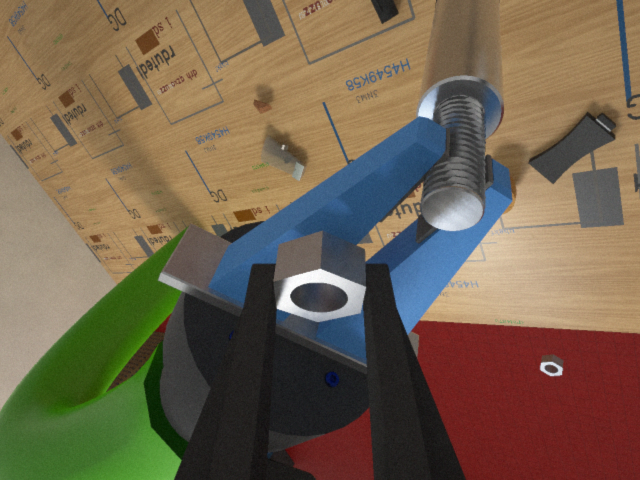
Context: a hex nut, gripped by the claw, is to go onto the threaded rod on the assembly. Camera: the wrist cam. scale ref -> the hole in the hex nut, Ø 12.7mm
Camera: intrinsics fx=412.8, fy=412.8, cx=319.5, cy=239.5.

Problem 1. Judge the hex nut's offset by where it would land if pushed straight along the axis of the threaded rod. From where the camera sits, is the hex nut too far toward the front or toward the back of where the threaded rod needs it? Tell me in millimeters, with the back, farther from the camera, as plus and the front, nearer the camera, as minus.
+22 mm

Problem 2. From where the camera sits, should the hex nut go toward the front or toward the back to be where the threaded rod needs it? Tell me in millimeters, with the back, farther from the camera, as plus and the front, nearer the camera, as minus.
-22 mm

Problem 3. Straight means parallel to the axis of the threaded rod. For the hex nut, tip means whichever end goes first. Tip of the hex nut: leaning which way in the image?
Left

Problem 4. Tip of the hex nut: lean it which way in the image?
Right

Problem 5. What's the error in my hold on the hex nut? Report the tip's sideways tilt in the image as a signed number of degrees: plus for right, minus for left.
-11°

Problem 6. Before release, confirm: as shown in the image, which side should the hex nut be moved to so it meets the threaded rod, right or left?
Right

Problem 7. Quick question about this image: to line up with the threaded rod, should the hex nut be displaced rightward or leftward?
It should be displaced rightward.

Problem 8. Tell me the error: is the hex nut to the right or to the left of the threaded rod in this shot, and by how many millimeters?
To the left, 24 millimeters
